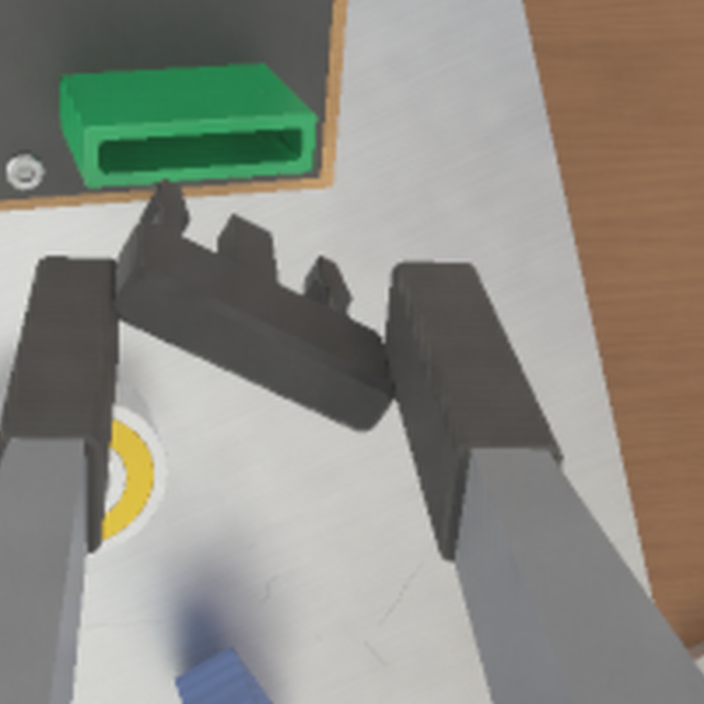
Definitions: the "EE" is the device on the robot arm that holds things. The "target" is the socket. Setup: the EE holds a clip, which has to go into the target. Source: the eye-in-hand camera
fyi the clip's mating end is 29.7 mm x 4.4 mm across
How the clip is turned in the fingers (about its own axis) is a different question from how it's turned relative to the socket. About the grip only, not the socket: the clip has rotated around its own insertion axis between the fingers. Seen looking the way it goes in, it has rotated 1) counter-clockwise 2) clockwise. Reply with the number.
2
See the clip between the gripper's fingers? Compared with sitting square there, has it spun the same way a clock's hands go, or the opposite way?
It has spun the same way as a clock's hands, by 27°.
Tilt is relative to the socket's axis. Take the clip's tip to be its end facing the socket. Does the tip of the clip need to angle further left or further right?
Further left
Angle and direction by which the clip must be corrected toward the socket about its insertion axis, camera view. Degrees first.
27° counterclockwise
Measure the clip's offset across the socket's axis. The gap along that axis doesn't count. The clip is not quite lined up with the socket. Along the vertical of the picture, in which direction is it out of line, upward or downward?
Downward
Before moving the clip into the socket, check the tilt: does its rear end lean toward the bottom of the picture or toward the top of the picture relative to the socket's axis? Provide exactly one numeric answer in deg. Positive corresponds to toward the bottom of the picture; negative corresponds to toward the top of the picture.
1
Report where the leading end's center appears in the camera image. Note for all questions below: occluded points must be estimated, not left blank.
(243, 234)
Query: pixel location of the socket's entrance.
(201, 150)
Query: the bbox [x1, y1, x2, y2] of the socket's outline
[98, 127, 303, 174]
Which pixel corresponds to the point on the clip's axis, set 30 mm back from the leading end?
(255, 342)
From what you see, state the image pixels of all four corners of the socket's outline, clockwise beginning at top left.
(98, 140), (303, 127), (301, 160), (98, 174)
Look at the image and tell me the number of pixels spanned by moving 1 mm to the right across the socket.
6.7
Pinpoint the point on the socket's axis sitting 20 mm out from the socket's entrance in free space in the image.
(237, 201)
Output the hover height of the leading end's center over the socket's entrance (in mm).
21 mm
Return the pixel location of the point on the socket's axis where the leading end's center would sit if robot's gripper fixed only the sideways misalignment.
(238, 203)
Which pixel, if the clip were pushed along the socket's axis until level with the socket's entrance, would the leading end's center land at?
(207, 179)
